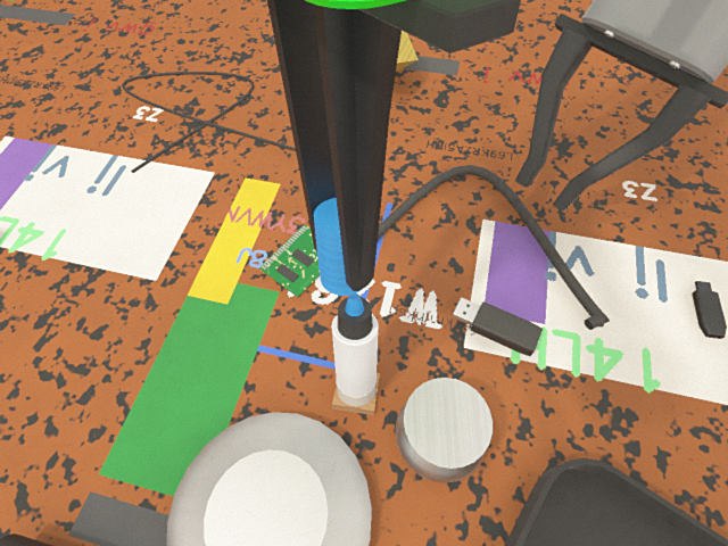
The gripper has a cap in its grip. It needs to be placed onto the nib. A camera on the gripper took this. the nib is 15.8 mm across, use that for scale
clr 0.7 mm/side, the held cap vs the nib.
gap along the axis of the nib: 12 mm
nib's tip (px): (354, 297)
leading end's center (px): (344, 277)
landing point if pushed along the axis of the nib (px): (345, 296)
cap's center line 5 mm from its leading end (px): (344, 268)
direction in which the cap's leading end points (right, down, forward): [0.00, 0.68, 0.74]
